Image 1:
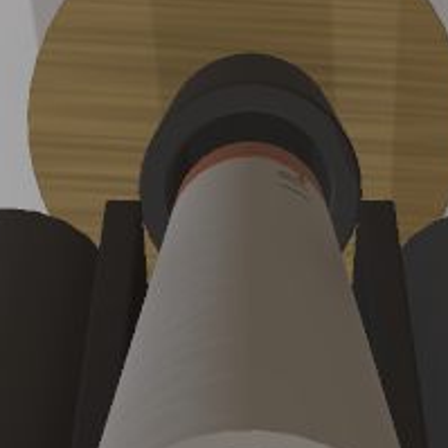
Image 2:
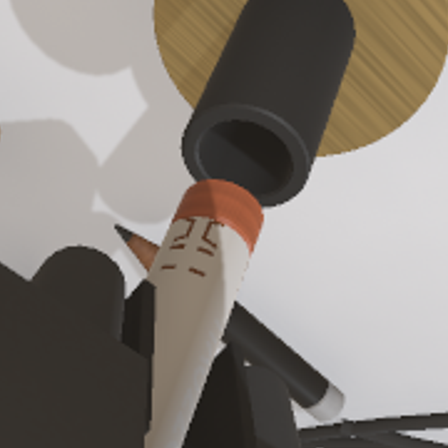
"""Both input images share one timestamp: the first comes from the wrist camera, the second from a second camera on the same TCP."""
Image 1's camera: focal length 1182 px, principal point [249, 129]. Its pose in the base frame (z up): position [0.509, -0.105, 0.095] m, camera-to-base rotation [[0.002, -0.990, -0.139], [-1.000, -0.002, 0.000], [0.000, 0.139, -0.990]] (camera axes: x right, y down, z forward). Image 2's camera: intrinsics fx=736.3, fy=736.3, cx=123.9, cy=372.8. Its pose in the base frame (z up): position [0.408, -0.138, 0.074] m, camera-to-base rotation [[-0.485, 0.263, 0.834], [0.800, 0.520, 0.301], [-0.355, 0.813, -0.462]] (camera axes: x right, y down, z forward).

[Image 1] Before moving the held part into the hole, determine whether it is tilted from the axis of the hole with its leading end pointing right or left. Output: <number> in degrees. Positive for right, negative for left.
0
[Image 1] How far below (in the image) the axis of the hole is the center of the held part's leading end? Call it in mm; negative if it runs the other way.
0
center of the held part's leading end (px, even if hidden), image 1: [250, 214]
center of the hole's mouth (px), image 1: [250, 192]
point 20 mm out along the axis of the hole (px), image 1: [250, 241]
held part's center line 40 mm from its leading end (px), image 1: [249, 379]
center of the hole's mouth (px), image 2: [243, 161]
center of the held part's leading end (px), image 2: [224, 207]
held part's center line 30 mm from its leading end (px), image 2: [159, 365]
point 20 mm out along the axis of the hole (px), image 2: [205, 254]
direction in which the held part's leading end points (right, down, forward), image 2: [0.35, -0.81, 0.46]
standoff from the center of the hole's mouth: 10 mm
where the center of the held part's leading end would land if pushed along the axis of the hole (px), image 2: [242, 161]
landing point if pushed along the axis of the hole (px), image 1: [250, 191]
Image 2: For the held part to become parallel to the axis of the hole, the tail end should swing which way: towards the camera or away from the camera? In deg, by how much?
0°
